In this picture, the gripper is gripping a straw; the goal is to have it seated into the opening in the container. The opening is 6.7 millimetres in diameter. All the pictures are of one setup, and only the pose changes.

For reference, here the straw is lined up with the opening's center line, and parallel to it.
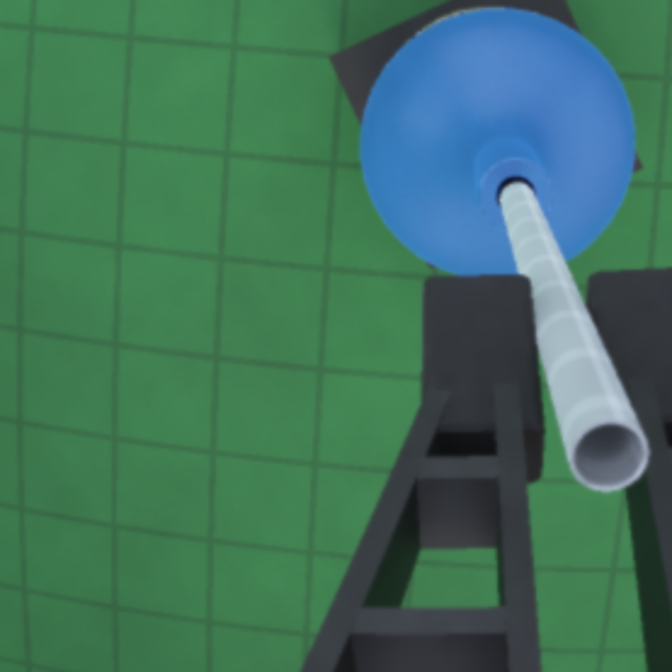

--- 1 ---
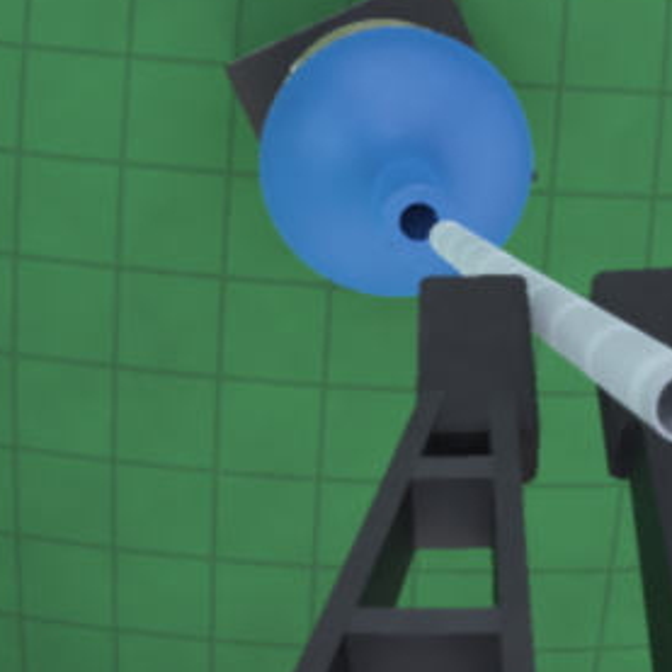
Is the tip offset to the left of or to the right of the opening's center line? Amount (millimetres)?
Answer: 4 mm right

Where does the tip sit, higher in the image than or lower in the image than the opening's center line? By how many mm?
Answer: 1 mm lower

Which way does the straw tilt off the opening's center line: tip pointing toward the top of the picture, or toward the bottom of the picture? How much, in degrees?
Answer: 6° down

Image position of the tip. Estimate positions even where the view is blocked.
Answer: (446, 237)

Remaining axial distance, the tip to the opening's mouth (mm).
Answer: Can't tell exactly when looking along the axis: roughly 0 to 14 mm. A side view would help.

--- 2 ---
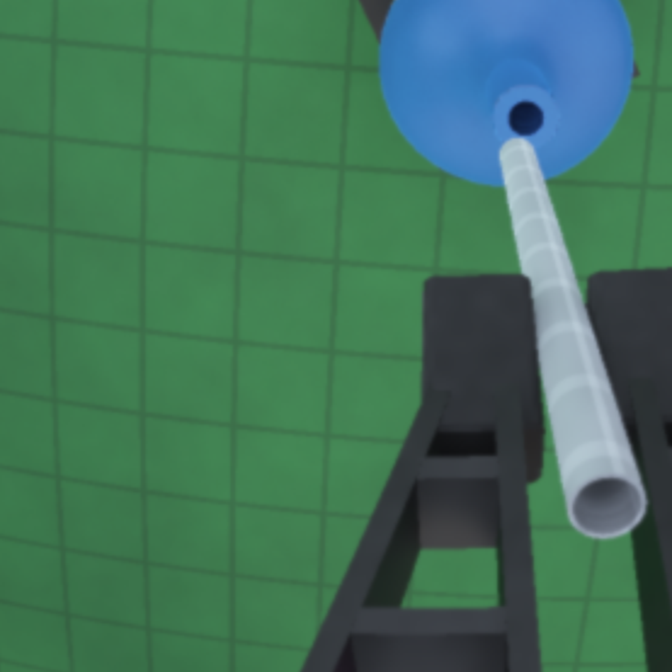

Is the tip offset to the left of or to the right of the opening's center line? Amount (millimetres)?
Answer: 3 mm left

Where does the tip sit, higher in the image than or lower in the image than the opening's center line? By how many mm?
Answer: 0 mm

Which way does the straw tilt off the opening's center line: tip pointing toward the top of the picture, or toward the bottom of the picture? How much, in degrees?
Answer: 0°

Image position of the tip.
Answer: (517, 154)

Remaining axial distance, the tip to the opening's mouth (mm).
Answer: Can't tell exactly when looking along the axis: roughly 12 to 34 mm. A side view would help.

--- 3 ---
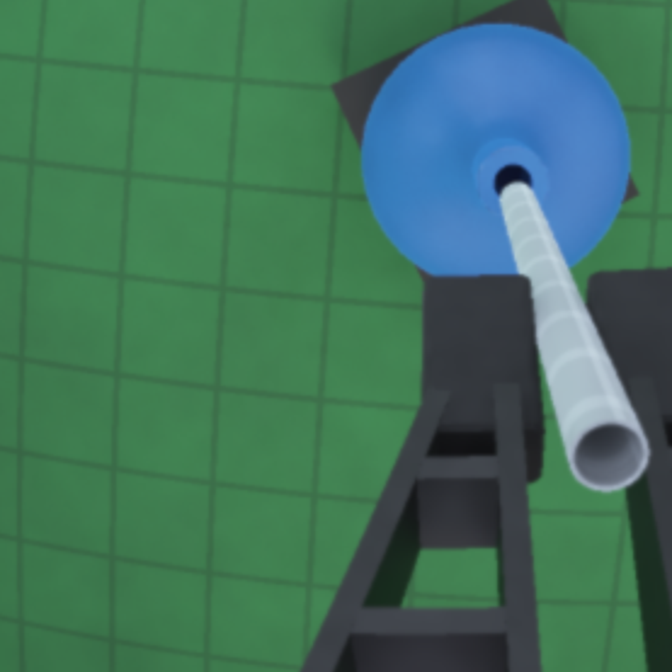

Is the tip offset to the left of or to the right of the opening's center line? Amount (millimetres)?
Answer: 0 mm

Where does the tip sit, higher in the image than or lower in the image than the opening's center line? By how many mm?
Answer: 2 mm lower

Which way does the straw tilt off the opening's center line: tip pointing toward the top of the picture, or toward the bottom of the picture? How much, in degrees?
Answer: 4° up

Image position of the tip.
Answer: (517, 199)

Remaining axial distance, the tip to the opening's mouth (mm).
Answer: Can't tell exactly when looking along the axis: roughly 0 to 17 mm. A side view would help.

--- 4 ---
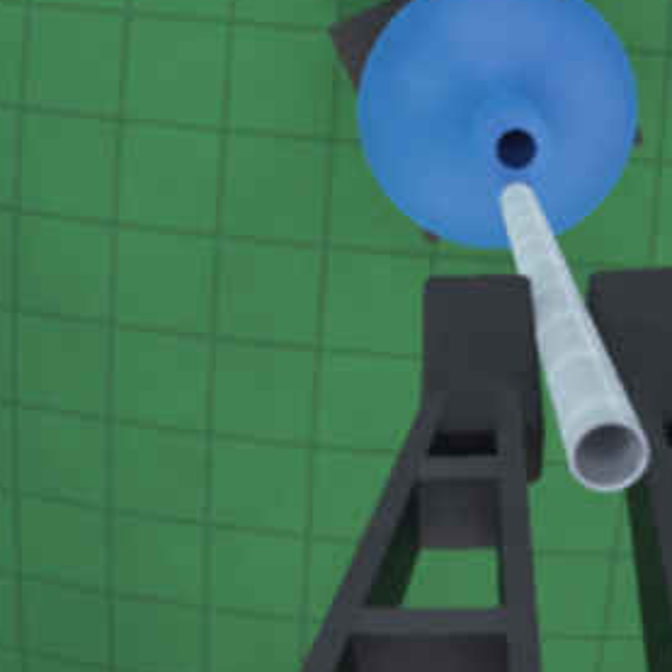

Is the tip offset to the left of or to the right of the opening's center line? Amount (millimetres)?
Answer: 0 mm

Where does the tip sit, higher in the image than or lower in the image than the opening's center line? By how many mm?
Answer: 8 mm lower

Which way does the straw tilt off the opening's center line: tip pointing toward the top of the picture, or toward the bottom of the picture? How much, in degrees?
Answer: 0°

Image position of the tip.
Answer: (517, 199)

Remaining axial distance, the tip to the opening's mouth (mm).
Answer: Can't tell exactly when looking along the axis: roughly 0 to 7 mm. A side view would help.
